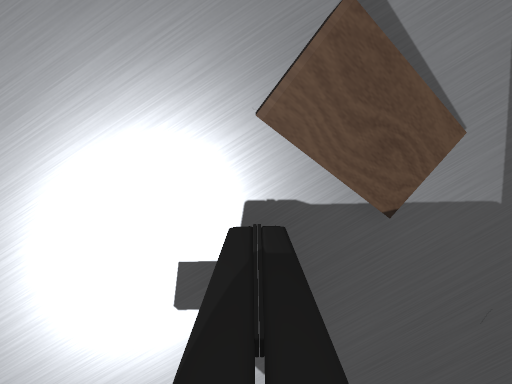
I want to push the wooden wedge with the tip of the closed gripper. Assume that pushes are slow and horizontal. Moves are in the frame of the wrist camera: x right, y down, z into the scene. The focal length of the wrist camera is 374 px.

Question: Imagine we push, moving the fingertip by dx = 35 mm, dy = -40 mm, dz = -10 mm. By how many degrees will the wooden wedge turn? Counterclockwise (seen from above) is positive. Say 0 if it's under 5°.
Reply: 45
